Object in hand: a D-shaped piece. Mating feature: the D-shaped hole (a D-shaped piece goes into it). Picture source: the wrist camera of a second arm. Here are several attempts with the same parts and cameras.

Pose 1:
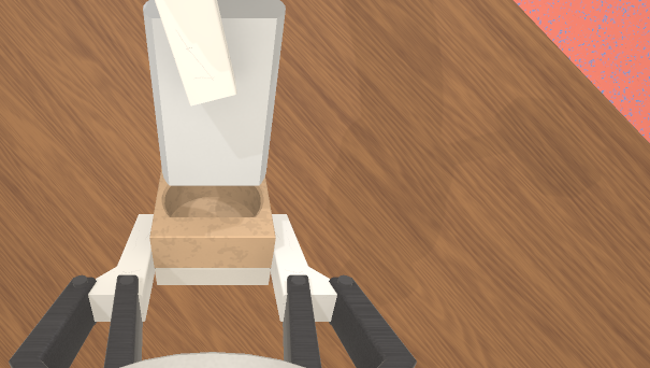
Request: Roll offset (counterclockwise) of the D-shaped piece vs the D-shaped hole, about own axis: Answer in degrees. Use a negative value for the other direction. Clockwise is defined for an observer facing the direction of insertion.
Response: 0

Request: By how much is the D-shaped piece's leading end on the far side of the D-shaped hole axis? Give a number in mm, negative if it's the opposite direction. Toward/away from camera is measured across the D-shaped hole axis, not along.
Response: -4.1

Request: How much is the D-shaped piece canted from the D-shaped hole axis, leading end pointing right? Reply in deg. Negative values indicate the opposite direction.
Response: 0

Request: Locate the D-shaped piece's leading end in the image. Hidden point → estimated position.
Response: (214, 166)

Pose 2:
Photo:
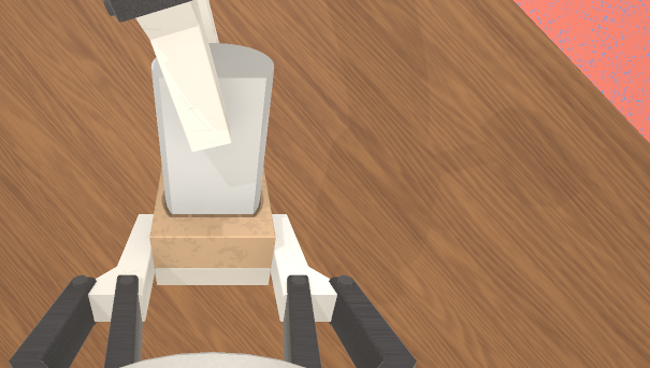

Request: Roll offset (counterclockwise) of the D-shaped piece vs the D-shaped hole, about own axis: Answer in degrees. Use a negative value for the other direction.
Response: 0

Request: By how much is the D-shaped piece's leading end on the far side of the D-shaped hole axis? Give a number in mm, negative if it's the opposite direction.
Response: 0.0

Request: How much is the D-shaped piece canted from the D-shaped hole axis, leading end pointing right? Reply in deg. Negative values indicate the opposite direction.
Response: 0

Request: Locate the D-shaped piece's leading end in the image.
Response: (212, 196)

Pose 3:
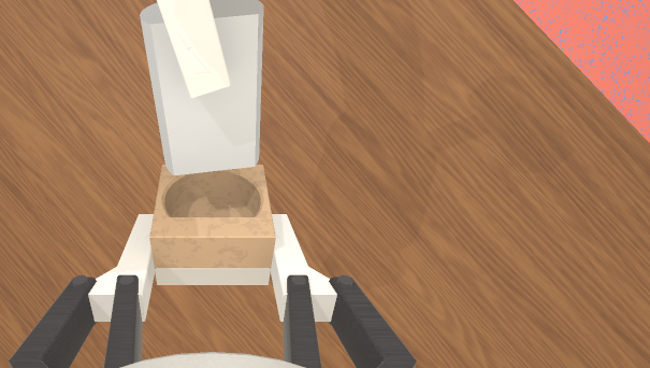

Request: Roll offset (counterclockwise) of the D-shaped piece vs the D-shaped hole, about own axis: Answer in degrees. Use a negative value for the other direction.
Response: 6

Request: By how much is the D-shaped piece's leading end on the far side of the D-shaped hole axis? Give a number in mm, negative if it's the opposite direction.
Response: 10.0

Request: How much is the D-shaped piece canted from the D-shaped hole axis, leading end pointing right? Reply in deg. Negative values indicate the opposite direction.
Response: 3

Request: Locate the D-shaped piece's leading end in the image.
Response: (211, 155)

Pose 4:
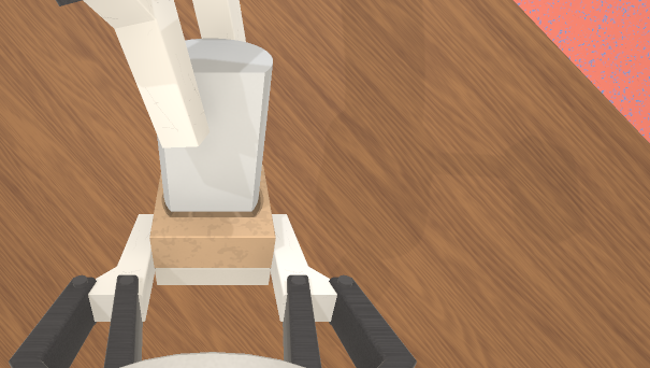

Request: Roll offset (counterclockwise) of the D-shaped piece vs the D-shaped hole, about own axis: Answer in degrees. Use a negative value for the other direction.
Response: 0

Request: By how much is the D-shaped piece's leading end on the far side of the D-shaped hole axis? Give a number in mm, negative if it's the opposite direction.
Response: 0.1

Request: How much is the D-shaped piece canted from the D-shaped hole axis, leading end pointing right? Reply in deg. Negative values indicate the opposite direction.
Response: 0

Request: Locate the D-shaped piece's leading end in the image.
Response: (211, 193)

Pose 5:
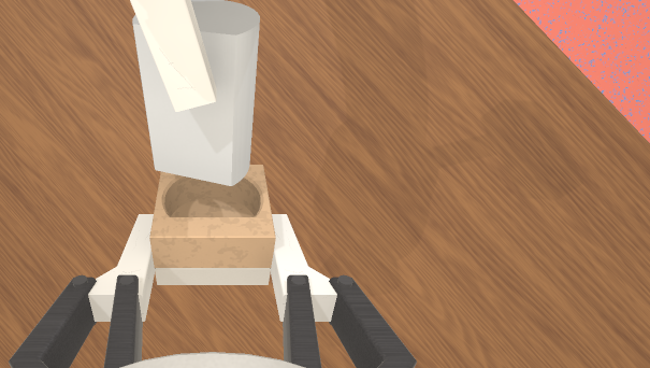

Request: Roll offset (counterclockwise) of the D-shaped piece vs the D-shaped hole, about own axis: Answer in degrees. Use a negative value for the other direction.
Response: -19

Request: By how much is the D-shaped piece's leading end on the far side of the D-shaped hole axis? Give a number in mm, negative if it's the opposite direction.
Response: 7.2

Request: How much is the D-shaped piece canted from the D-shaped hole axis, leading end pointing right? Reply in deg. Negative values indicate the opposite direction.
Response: 1

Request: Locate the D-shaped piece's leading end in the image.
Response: (202, 161)
